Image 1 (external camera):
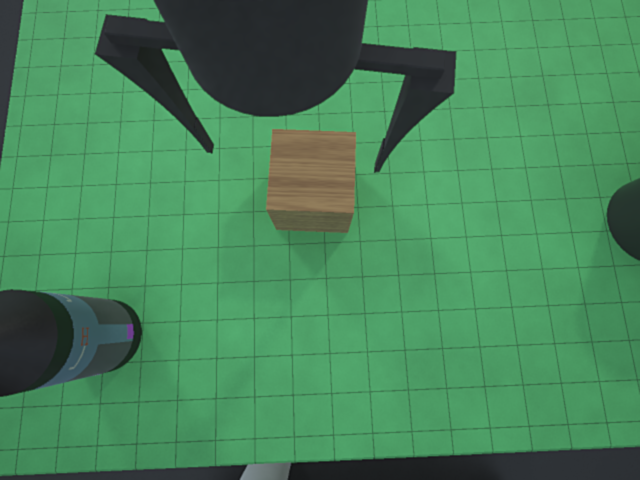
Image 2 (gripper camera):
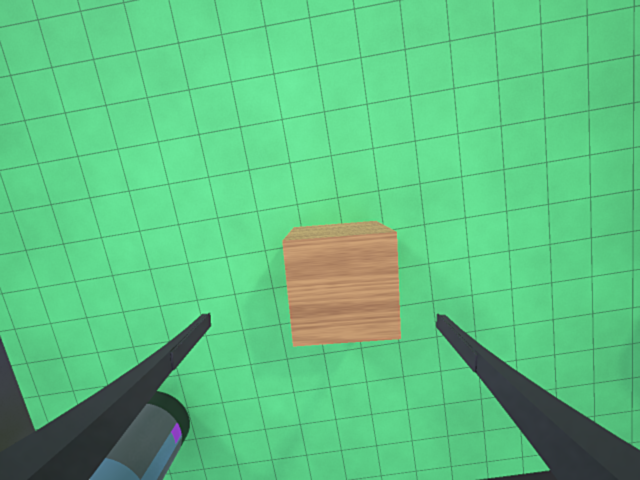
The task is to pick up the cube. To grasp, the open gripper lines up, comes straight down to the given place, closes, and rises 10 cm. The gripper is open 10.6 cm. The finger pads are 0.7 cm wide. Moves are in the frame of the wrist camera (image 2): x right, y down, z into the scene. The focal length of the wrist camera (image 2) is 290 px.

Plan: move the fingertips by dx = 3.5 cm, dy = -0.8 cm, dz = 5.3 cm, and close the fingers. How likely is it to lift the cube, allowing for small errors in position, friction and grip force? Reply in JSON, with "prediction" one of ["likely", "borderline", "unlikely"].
{"prediction": "borderline"}
